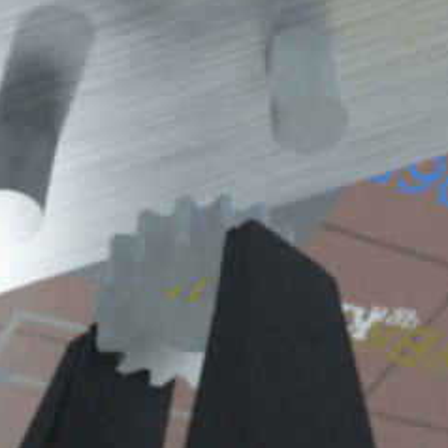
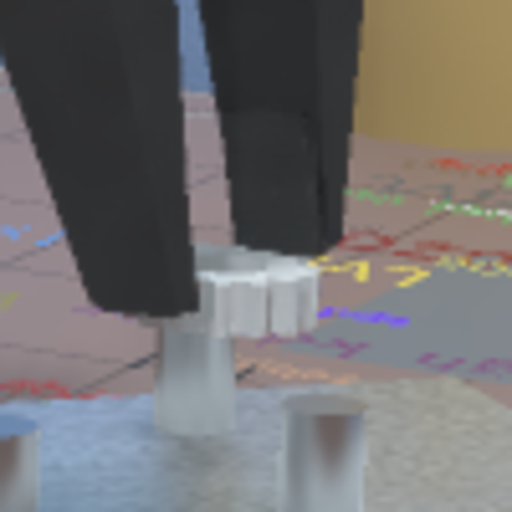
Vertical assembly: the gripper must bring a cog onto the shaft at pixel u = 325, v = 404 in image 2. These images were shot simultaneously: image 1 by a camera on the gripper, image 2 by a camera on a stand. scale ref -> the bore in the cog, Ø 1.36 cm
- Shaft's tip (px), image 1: [309, 125]
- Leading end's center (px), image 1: [200, 267]
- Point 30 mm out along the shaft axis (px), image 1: [338, 310]
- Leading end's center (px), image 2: [216, 316]
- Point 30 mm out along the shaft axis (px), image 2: [336, 192]
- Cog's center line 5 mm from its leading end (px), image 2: [218, 279]
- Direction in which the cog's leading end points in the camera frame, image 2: [-0.08, 0.98, 0.20]
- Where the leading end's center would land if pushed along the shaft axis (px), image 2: [211, 421]
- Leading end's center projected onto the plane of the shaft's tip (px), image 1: [200, 182]
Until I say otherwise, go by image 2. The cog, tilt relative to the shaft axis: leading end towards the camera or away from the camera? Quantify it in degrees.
2 degrees towards
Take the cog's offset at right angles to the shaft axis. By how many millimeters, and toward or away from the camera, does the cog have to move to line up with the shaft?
12 mm away from the camera.
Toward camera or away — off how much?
12 mm toward the camera.
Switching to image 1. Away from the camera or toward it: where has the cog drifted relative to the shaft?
Away from it
